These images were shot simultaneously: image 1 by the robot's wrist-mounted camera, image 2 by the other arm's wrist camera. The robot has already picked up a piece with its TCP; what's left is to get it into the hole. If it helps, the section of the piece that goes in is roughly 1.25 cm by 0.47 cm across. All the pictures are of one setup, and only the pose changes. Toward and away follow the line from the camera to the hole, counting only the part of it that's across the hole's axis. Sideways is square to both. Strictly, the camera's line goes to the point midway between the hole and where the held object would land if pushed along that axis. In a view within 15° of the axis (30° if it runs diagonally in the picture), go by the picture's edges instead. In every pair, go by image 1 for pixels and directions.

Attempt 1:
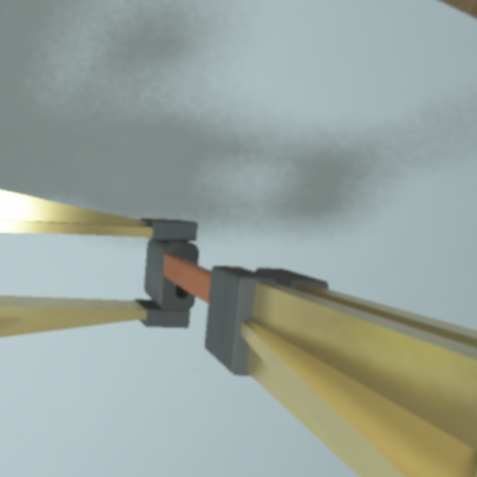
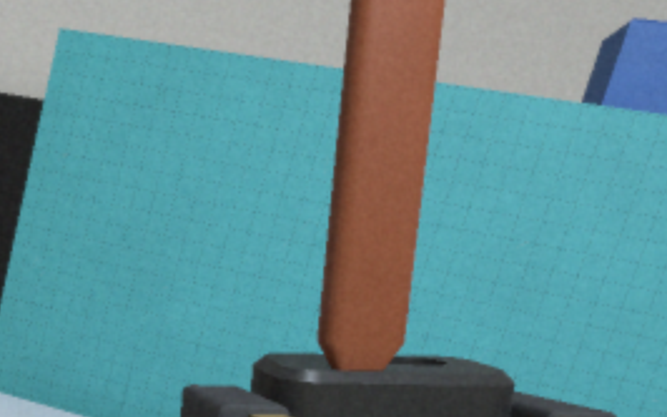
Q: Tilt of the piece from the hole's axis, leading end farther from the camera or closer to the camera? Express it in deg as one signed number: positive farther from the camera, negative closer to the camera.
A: 0.0
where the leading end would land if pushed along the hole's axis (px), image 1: [166, 264]

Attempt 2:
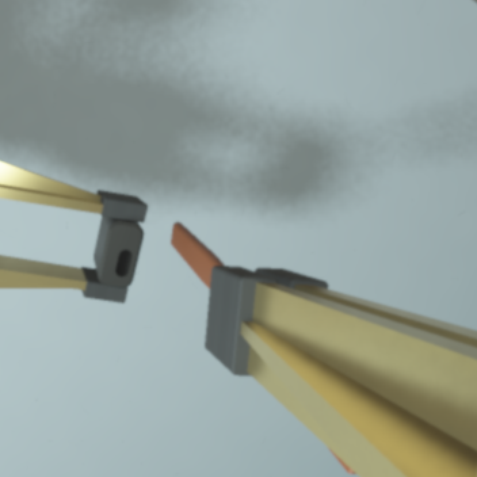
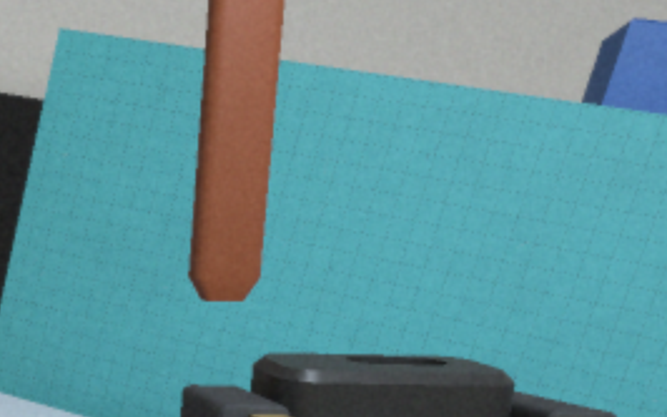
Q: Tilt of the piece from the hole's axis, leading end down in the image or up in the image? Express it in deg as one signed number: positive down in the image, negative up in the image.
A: -0.1
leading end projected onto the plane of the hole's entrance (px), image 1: [171, 229]

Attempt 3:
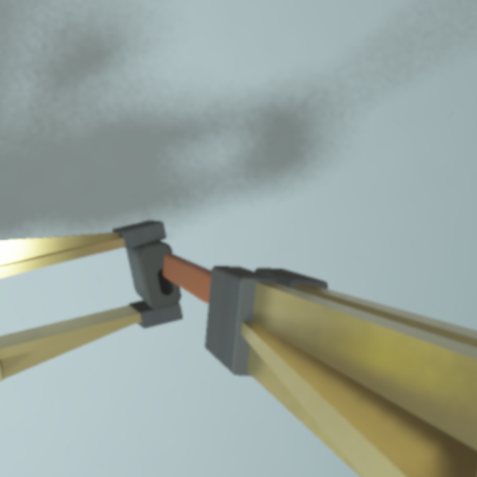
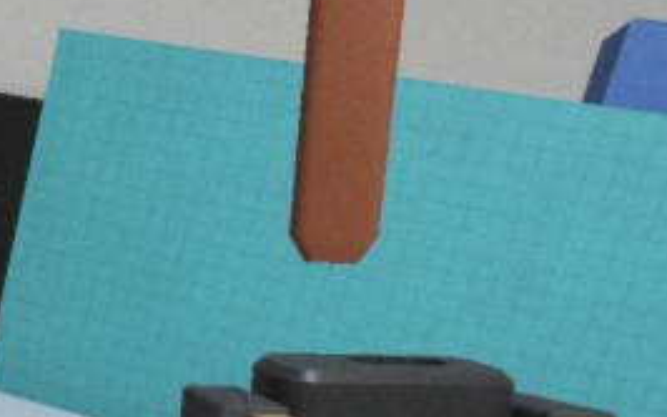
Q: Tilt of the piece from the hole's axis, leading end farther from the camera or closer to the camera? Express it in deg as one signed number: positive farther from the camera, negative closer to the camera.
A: 0.0
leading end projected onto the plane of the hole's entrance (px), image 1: [159, 260]

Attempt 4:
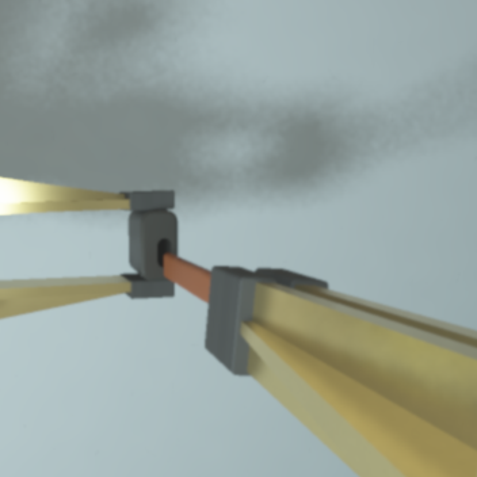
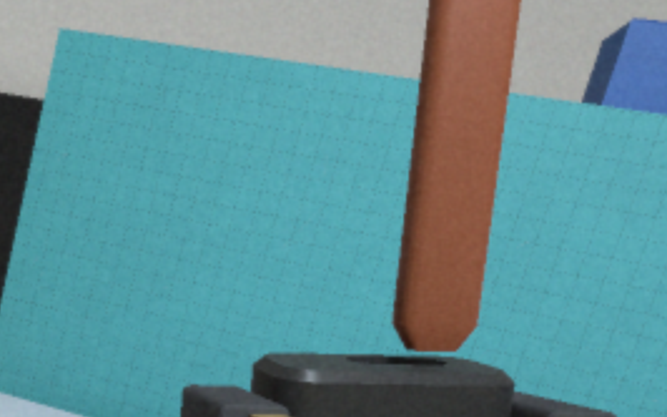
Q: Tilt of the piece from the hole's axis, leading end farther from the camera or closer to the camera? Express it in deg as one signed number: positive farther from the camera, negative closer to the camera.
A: 0.0
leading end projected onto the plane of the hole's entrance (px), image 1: [165, 263]

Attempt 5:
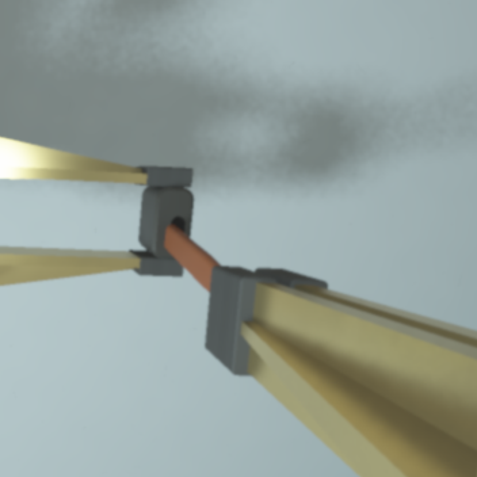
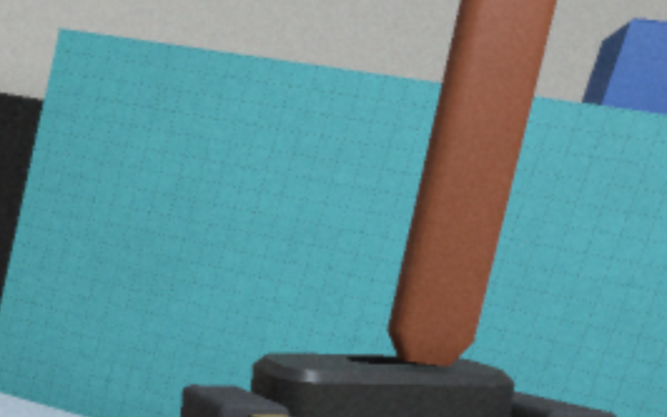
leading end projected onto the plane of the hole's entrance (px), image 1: [168, 235]

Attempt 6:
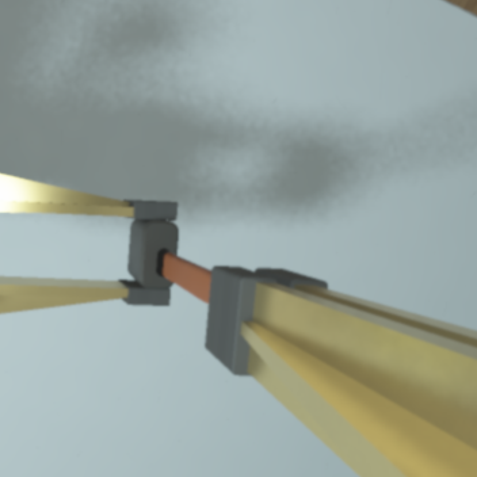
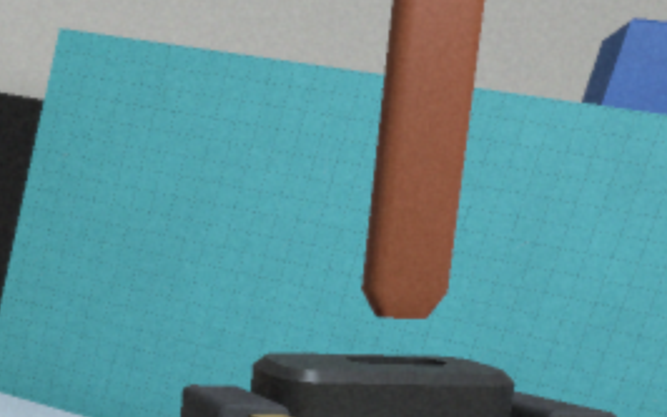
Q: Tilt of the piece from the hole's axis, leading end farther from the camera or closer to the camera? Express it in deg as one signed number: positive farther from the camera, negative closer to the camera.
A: 0.0
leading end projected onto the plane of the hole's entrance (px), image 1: [163, 262]
